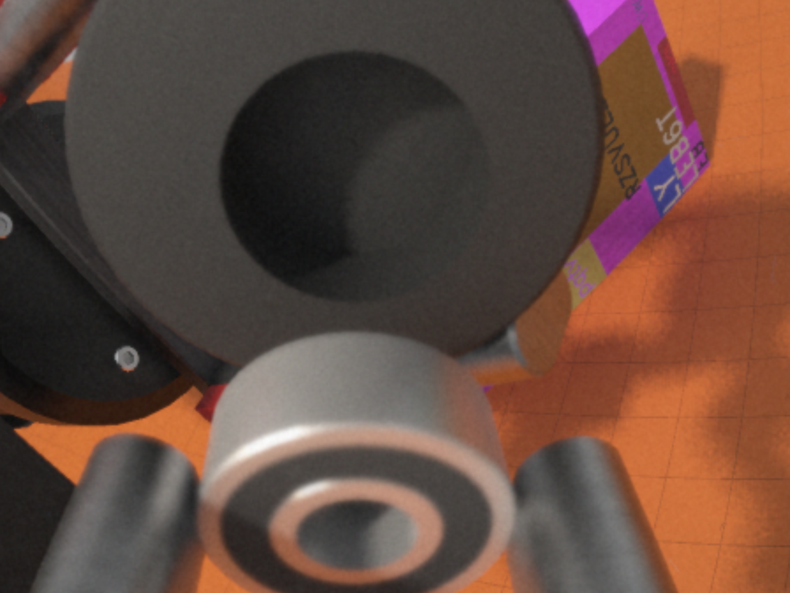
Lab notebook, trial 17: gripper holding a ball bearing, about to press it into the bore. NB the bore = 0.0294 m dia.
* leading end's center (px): (353, 443)
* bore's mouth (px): (354, 184)
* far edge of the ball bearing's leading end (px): (351, 528)
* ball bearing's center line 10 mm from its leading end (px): (355, 514)
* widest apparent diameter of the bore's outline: 270 px
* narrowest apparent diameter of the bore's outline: 250 px
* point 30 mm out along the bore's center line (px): (350, 341)
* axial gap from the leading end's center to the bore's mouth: 14.9 mm
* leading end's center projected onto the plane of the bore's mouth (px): (354, 362)
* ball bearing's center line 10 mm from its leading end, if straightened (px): (352, 511)
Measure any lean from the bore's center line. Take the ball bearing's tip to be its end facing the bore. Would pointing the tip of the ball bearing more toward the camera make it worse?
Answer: Yes
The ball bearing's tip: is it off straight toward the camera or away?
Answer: Toward, by 3°.
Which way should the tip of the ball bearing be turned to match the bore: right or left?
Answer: Right
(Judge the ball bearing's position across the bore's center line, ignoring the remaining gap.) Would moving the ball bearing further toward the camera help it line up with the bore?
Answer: Yes
